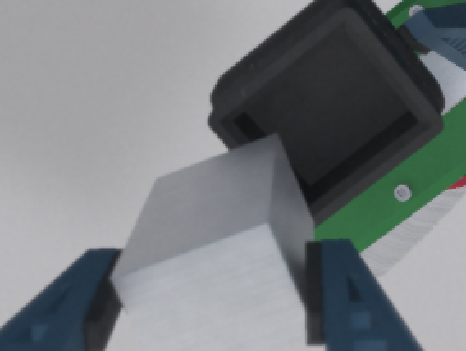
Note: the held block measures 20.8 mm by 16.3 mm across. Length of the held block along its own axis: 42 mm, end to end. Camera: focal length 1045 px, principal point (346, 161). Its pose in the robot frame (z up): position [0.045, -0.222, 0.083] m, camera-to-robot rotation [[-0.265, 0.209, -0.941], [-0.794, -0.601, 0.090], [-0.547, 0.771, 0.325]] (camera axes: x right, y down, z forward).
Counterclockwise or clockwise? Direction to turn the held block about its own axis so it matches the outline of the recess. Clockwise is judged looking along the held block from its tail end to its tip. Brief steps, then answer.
Across its tip, its midline runs from (176, 222) to (295, 178)
Matched to the recess, that would run from (187, 238) to (285, 161)
So it's rolled about 18° clockwise
=> Counterclockwise
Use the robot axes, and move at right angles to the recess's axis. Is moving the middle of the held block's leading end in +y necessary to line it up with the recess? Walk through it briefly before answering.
Move right ≈ 11.9 mm, along [-0.27, -0.89, -0.36]
Move away from the camera ≈ -13.3 mm, along [-0.02, -0.37, 0.93]
y: 11.9 × -0.89 + -13.3 × -0.37 = -5.7 mm
=> No
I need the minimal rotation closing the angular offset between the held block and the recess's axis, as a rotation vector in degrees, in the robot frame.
[0, -2, 1]
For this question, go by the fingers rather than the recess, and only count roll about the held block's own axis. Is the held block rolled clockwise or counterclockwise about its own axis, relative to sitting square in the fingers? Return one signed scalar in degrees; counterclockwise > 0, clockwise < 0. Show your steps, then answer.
Across its tip, its midline runs from (176, 222) to (295, 178)
Square in the fingers, that would run from (171, 202) to (300, 197)
So it's rolled about 19° counterclockwise
=> 19
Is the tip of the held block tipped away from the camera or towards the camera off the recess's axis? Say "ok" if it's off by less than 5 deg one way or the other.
ok
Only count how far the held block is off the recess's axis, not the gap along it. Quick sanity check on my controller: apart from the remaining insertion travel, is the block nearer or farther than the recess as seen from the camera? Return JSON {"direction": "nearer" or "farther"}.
{"direction": "farther"}
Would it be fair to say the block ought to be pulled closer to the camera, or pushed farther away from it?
pulled
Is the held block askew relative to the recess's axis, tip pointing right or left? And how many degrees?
Left, 2 deg
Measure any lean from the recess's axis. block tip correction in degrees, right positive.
2
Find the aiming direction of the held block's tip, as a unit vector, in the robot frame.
[-0.95, 0.29, 0.11]
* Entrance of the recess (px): (325, 123)
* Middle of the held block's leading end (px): (235, 200)
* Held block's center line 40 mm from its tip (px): (215, 301)
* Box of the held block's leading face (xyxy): [156, 132, 313, 265]
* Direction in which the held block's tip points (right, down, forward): [-0.04, -0.28, 0.96]
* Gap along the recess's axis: 8.8 mm
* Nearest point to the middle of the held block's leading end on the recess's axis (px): (324, 138)
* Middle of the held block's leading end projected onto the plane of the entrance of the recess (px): (241, 183)
